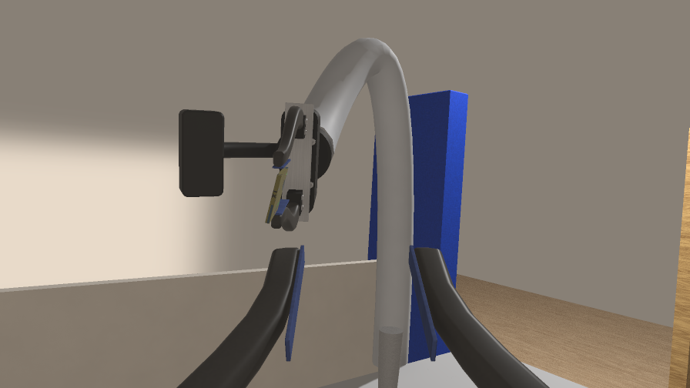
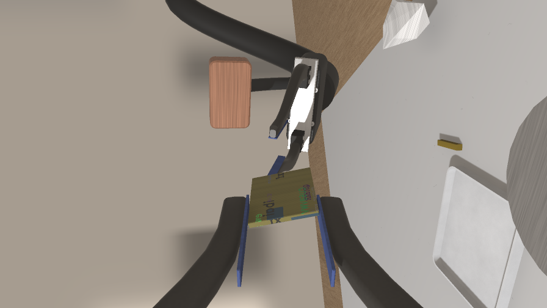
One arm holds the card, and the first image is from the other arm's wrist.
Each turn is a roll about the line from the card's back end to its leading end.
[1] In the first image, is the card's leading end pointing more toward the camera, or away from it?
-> toward
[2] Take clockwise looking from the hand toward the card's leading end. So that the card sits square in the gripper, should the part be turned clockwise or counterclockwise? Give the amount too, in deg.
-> clockwise, 12 degrees
